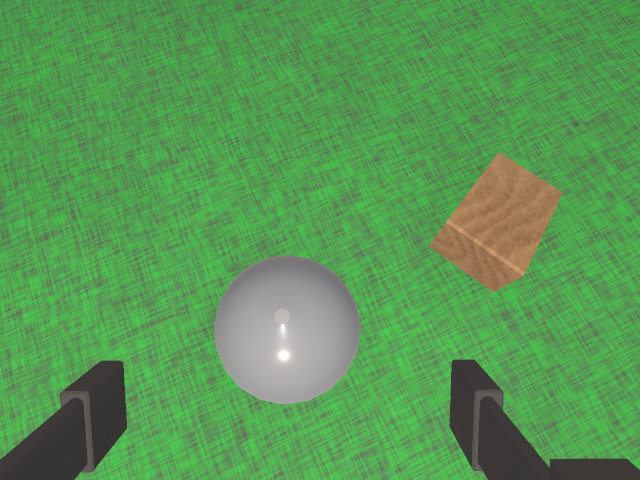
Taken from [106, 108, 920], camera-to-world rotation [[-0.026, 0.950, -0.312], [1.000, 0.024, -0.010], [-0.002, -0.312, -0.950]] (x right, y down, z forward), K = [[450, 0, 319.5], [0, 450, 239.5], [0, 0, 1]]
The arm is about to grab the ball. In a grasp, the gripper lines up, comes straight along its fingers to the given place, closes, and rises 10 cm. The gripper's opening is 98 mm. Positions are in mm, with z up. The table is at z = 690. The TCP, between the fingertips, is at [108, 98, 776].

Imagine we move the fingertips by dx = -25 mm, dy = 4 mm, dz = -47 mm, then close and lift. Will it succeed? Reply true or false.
true

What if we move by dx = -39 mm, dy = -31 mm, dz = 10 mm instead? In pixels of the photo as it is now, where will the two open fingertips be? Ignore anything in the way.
[32, 259] and [349, 258]

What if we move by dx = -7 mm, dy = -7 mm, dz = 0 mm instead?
[106, 370] and [424, 369]
